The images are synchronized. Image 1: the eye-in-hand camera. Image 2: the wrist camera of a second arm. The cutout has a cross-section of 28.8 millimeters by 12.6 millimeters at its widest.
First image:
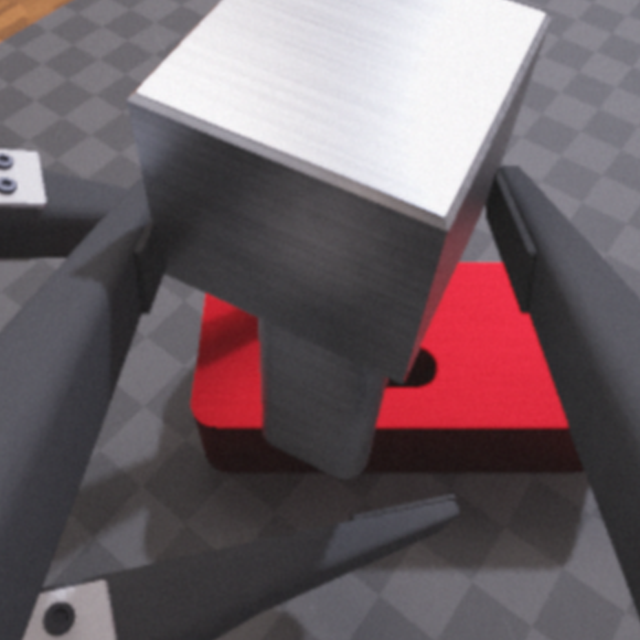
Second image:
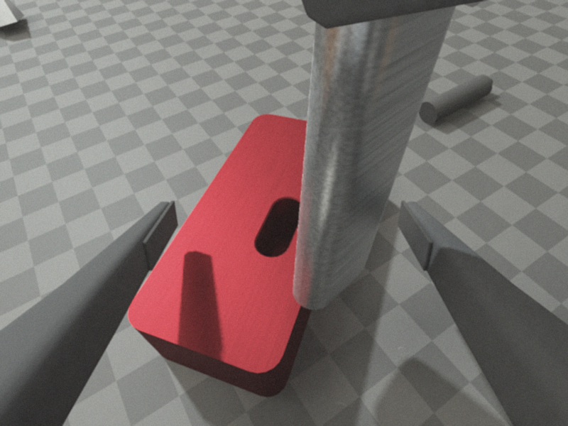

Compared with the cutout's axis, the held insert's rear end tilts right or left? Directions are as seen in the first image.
right
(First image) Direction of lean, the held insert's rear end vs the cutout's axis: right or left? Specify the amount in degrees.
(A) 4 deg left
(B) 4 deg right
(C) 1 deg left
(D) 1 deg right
B
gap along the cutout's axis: 7 mm
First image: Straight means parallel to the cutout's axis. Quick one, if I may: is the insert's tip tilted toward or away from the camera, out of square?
Away
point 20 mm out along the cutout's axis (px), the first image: (388, 327)
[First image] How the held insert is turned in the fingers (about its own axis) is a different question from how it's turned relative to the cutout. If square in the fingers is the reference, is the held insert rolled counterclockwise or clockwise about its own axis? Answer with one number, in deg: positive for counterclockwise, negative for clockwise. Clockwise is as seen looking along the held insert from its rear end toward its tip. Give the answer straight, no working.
-26
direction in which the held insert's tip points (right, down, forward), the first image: [-0.06, 0.62, 0.78]
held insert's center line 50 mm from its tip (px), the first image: (324, 345)
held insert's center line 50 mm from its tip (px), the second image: (357, 153)
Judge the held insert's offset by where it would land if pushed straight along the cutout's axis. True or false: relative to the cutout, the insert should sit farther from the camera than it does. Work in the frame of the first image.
True
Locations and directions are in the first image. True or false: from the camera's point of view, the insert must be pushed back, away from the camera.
True
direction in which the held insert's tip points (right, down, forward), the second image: [-0.03, 0.65, 0.76]
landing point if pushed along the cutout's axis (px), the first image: (315, 451)
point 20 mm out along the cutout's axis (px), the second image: (276, 189)
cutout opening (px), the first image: (385, 366)
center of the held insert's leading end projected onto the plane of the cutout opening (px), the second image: (329, 286)
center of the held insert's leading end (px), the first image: (314, 439)
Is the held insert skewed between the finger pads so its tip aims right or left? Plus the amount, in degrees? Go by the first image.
left, 3 deg
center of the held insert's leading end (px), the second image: (330, 275)
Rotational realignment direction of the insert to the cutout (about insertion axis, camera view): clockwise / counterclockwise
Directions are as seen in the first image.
counterclockwise
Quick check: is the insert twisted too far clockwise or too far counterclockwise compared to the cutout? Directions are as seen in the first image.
clockwise
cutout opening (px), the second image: (280, 225)
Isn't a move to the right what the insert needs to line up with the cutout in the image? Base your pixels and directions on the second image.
No
